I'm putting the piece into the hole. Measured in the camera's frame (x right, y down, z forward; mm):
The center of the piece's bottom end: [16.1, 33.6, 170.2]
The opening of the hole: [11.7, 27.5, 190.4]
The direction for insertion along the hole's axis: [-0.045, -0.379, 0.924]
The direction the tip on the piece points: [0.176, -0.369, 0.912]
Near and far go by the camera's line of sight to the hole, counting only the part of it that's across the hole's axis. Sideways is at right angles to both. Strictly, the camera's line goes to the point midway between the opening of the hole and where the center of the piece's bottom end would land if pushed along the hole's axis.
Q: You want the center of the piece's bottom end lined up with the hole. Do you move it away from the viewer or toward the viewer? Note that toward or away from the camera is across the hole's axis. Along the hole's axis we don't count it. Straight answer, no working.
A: Away
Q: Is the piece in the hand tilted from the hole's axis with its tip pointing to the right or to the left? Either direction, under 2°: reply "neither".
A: Right
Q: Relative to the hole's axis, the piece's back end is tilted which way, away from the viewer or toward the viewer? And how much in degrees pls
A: 3° toward
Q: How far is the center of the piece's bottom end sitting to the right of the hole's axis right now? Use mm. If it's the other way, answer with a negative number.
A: +3.8
